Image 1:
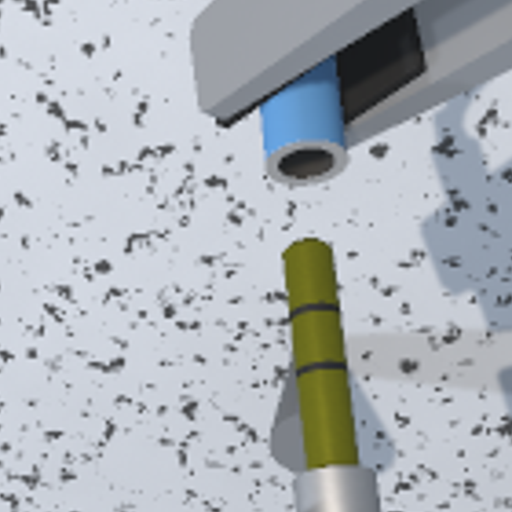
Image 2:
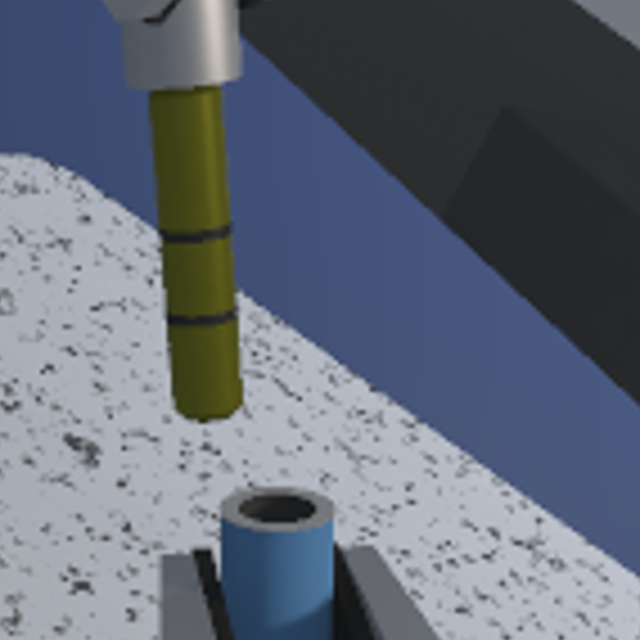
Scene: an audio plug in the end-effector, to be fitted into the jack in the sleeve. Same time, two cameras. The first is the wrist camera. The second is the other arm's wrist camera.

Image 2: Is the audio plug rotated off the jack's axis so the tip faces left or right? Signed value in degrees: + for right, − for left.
4
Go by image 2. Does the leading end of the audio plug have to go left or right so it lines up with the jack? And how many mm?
6 mm right
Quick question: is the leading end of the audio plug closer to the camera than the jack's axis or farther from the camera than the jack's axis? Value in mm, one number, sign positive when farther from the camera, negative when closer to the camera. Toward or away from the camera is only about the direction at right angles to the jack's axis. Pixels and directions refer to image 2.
5
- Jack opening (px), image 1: (306, 163)
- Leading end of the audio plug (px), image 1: (306, 245)
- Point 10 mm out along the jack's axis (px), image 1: (314, 235)
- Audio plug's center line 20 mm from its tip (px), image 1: (324, 397)
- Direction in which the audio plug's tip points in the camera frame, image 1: [-0.08, -0.95, 0.31]
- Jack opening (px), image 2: (277, 508)
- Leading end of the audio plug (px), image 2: (209, 415)
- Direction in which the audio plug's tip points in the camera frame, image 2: [0.10, 0.95, 0.29]
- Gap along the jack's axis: 7 mm
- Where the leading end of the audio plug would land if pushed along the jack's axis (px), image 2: (209, 487)
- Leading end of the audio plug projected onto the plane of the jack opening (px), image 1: (301, 196)
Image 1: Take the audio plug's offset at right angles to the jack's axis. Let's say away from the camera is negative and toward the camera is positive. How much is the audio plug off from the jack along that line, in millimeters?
-8 mm
